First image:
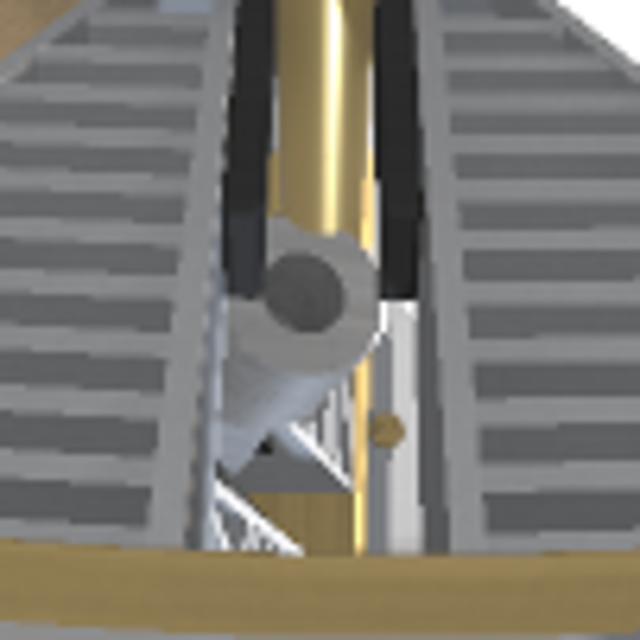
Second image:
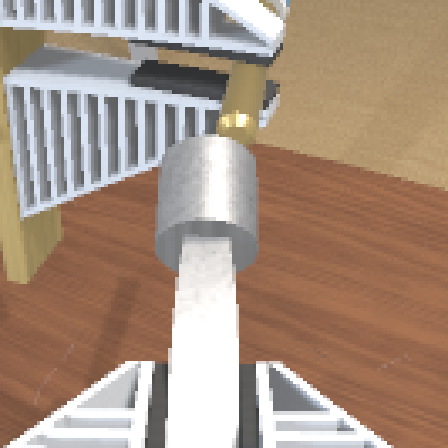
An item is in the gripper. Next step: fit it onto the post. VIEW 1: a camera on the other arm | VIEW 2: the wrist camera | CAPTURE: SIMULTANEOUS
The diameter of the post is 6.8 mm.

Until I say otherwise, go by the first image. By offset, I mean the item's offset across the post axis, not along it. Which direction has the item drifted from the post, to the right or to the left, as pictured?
It has drifted to the left.

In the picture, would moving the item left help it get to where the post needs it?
No

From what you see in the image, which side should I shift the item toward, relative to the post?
The right

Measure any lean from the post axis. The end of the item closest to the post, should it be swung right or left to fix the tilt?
It should be swung left.

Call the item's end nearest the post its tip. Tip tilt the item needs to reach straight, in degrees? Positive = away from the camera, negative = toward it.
+8°

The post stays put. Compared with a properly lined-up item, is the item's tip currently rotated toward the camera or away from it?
The tip is rotated 8° toward the camera.

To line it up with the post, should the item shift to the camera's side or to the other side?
the other side

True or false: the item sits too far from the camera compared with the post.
False
